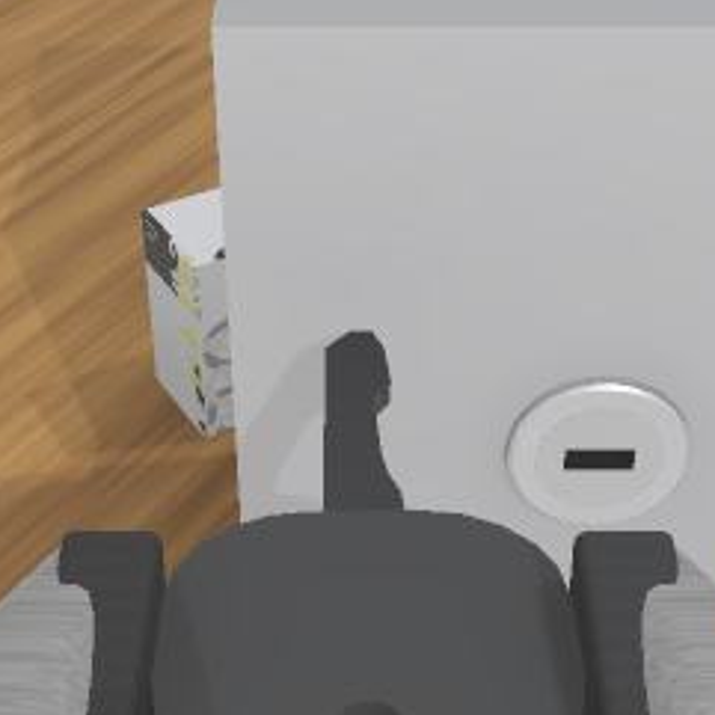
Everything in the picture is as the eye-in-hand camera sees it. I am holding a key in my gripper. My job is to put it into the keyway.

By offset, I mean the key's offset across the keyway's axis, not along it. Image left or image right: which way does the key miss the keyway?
Image left

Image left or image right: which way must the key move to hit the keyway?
Image right

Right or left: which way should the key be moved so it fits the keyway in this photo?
right

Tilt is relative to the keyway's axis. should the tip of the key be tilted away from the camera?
no

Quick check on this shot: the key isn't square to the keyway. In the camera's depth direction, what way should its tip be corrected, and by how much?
Toward the camera, 6°

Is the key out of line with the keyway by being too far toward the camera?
Yes

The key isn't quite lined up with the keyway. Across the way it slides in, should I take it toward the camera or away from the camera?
away
